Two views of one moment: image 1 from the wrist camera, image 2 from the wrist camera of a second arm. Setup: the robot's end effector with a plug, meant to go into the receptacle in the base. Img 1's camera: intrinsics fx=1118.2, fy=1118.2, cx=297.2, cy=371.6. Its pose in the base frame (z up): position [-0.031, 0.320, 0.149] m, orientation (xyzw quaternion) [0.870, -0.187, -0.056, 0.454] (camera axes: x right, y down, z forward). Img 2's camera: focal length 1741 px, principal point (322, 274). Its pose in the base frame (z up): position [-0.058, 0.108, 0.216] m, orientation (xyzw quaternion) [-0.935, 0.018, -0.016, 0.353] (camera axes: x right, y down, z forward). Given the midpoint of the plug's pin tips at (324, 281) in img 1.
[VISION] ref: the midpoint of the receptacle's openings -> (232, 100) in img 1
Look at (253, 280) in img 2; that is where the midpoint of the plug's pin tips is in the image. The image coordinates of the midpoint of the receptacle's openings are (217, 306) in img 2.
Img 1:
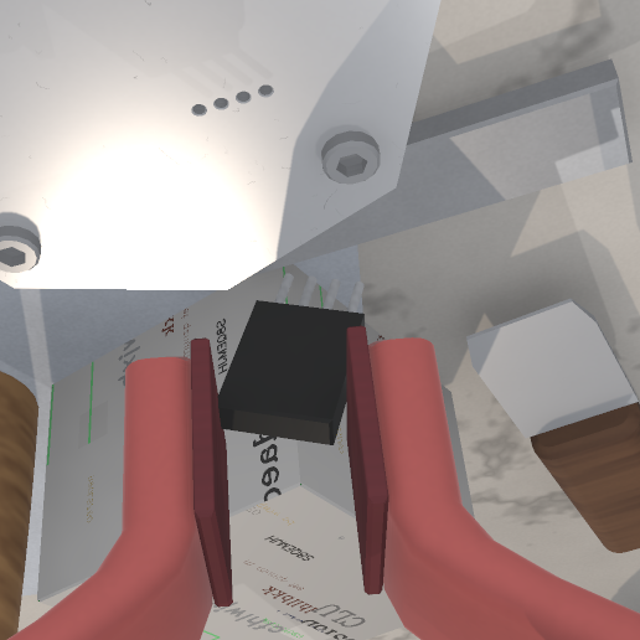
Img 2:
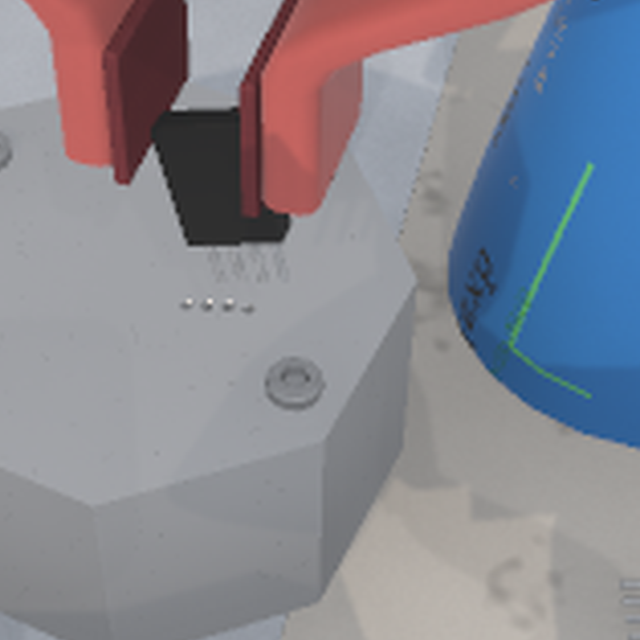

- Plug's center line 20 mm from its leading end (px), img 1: (276, 418)
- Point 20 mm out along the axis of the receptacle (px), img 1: (240, 238)
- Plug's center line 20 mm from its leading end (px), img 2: (205, 124)
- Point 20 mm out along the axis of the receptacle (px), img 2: (212, 191)
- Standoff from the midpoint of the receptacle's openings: 18 mm
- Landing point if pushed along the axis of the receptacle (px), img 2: (255, 383)
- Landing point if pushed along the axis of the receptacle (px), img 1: (310, 160)
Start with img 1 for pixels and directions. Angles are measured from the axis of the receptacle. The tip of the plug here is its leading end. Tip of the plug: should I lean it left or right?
Left.
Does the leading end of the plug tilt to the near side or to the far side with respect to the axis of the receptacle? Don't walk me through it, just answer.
Far side
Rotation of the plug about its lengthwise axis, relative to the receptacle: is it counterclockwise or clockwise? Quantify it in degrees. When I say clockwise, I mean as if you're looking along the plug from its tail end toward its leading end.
Clockwise, 13°
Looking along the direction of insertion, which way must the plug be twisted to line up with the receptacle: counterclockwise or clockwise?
counterclockwise
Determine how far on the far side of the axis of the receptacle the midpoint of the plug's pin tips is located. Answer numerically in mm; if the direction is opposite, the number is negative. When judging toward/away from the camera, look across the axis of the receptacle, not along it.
10
